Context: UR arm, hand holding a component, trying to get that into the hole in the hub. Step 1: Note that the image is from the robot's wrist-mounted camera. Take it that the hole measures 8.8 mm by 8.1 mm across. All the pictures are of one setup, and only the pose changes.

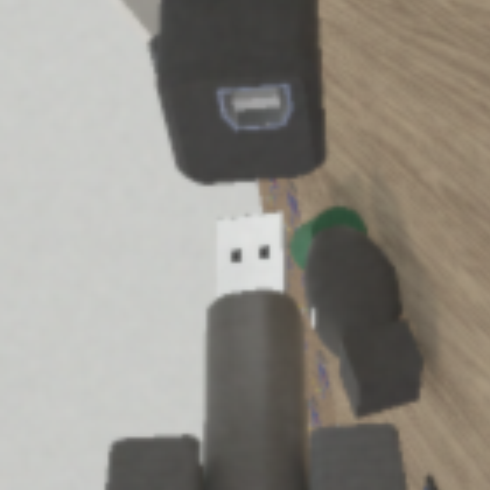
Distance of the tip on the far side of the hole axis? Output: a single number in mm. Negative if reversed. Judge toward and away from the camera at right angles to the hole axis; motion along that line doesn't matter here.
-3
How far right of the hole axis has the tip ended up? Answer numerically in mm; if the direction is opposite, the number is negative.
0
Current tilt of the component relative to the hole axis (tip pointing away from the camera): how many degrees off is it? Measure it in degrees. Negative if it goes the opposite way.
0
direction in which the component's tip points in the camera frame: [-0.07, -0.70, 0.71]

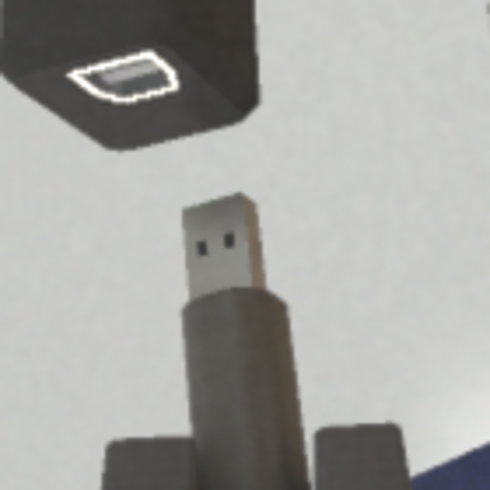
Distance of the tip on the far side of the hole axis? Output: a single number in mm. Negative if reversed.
21
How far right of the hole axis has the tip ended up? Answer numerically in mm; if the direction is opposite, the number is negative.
10
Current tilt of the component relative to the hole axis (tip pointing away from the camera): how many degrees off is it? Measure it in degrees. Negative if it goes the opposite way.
1
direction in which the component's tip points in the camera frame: [-0.15, -0.83, 0.53]

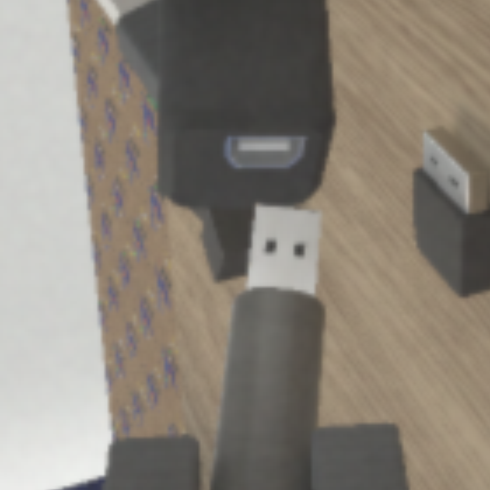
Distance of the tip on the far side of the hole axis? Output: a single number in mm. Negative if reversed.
0
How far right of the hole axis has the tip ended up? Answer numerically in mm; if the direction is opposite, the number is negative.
2
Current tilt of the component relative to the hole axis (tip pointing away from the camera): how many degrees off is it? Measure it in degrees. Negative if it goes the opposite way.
7
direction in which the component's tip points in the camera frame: [0.05, -0.75, 0.66]

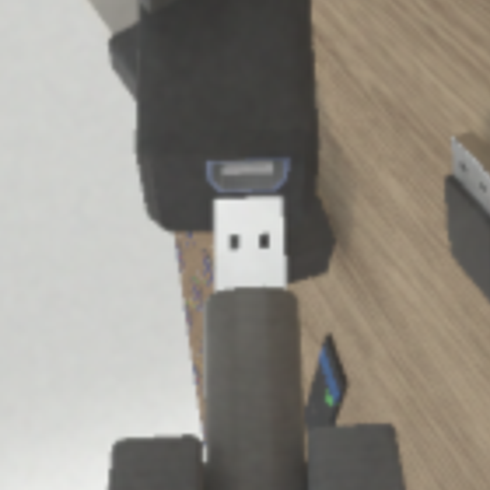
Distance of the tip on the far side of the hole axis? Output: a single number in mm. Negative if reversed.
0
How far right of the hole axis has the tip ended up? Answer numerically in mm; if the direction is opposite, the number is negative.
0
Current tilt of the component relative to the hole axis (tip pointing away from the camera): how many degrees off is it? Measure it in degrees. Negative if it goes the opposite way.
0
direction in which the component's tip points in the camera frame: [-0.07, -0.83, 0.56]

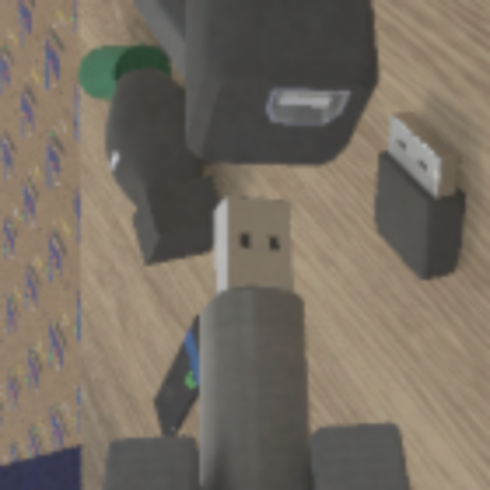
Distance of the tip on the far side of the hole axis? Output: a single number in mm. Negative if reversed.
0
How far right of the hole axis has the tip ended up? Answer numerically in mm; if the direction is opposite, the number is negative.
-8
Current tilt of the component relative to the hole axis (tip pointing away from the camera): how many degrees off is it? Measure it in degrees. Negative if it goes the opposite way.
0
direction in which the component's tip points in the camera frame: [-0.07, -0.83, 0.56]
